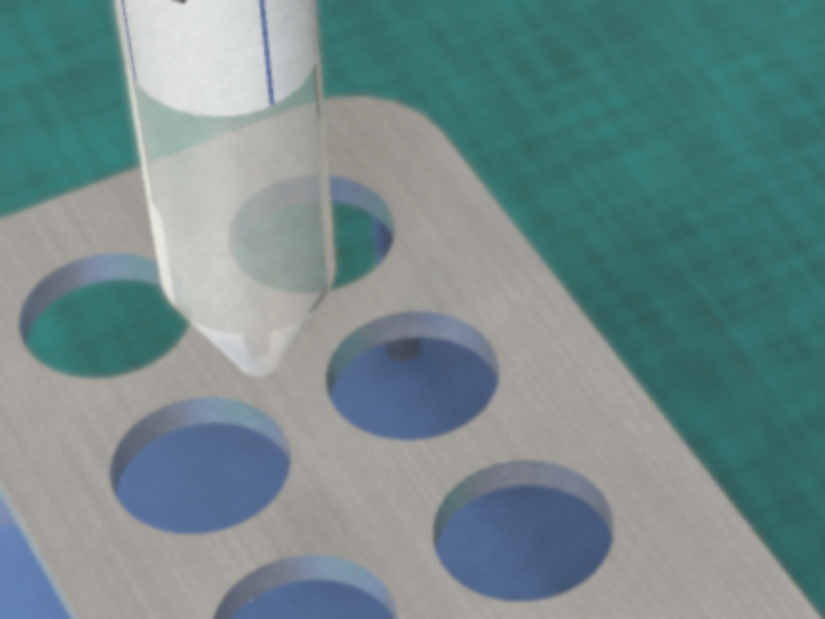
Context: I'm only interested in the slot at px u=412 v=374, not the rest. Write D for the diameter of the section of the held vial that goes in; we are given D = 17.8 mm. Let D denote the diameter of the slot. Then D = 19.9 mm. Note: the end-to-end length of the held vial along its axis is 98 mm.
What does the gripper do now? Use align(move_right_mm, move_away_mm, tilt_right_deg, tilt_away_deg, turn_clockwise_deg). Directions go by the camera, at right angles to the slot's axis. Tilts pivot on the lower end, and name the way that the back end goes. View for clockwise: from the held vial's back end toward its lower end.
align(16.5, 6.9, -3, 6, 0)
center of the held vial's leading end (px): [259, 359]
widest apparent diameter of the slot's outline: 174 px
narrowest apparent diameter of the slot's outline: 128 px
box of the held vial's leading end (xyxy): [238, 343, 279, 376]
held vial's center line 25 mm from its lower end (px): [241, 208]
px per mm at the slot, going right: 8.8
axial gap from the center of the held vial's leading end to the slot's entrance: 13.4 mm
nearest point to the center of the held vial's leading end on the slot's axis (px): [403, 293]
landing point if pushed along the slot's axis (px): [274, 440]
